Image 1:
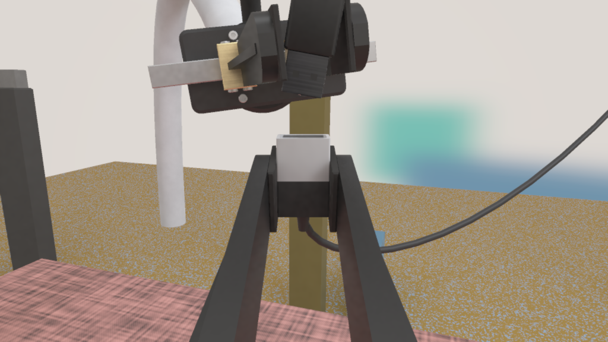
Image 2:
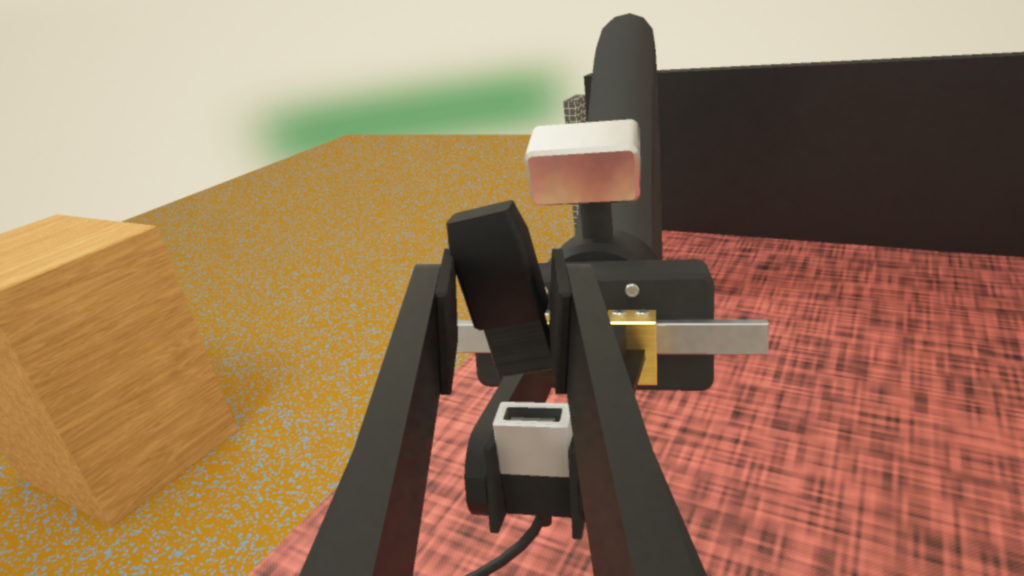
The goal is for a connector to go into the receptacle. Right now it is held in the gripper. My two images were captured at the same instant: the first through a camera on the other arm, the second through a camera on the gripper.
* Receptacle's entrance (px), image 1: [303, 136]
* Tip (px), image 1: [301, 94]
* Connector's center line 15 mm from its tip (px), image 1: [310, 42]
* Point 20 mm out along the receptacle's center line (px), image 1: [303, 68]
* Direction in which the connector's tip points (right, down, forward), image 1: [-0.17, 0.95, 0.26]
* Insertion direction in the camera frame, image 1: [0.00, 0.97, 0.25]
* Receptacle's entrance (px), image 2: [532, 414]
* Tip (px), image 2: [528, 368]
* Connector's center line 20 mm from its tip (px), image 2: [501, 280]
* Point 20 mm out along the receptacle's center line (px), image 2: [523, 332]
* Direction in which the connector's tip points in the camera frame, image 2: [0.28, 0.90, 0.35]
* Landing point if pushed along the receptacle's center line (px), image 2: [534, 418]
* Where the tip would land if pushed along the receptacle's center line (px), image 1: [301, 135]

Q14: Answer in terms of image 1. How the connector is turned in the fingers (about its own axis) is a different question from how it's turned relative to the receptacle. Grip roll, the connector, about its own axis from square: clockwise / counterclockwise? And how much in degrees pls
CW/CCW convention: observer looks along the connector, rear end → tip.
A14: Clockwise, 11 degrees

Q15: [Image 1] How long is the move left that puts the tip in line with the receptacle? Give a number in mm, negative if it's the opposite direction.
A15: -0.6

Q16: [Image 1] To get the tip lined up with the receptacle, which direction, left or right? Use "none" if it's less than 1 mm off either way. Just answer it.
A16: none

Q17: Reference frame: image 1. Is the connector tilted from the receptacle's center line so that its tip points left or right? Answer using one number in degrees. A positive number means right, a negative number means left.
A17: -10

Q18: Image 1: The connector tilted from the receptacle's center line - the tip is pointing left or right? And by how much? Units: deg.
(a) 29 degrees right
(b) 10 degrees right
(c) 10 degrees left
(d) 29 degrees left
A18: c

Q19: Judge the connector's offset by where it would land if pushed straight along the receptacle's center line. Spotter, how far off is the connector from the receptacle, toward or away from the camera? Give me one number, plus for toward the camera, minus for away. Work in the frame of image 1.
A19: -1.4 mm

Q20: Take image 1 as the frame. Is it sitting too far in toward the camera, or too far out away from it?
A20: Too far out away from it

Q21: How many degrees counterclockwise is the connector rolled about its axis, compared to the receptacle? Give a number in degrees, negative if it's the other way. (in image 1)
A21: 1
